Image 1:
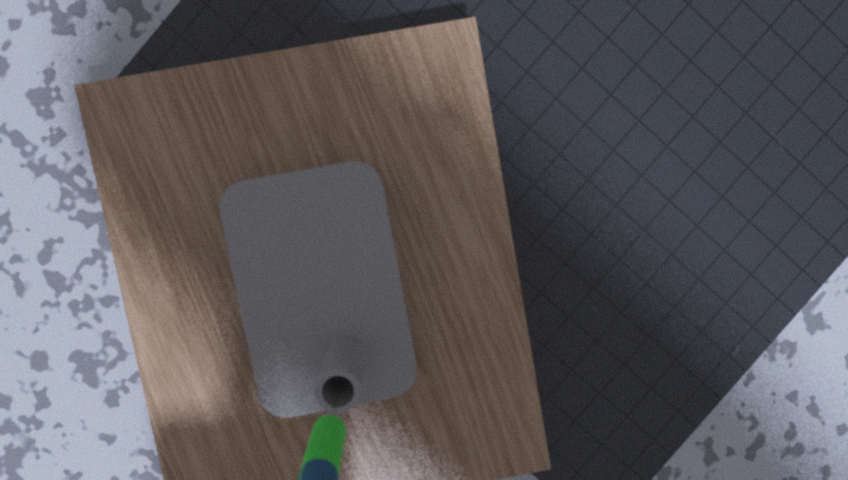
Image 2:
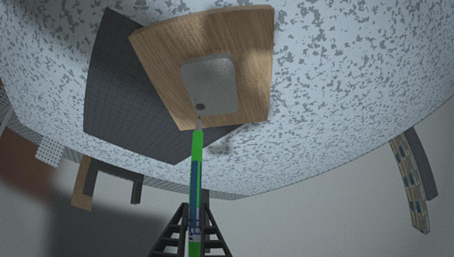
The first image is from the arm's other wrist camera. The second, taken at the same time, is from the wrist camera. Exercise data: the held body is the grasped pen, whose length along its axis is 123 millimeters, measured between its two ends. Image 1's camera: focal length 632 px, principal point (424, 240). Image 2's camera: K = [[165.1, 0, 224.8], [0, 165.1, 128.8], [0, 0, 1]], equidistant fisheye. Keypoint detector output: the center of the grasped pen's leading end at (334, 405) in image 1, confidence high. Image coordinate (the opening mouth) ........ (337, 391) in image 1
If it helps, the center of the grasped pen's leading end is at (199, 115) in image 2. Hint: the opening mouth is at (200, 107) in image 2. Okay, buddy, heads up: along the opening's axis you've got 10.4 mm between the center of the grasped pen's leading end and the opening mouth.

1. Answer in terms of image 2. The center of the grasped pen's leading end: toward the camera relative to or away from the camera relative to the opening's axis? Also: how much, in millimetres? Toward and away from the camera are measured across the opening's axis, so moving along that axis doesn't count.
Toward, 0.6 mm
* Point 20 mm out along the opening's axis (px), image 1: (331, 416)
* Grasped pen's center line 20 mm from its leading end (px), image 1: (328, 434)
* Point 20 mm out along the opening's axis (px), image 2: (198, 125)
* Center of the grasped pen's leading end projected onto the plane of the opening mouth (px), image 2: (200, 106)
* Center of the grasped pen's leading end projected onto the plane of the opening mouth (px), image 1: (338, 393)
